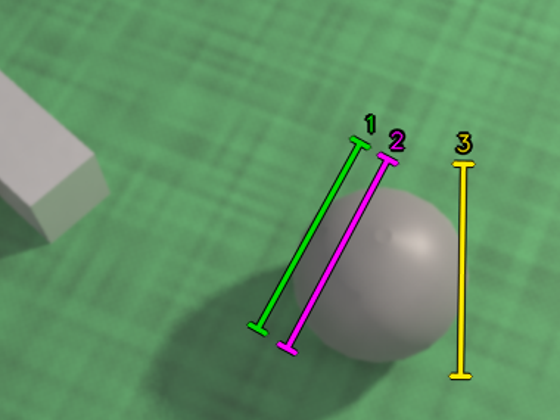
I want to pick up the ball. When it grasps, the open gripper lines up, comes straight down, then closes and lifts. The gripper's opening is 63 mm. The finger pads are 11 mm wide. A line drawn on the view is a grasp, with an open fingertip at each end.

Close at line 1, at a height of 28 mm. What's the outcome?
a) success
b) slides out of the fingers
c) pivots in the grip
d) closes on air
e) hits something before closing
b
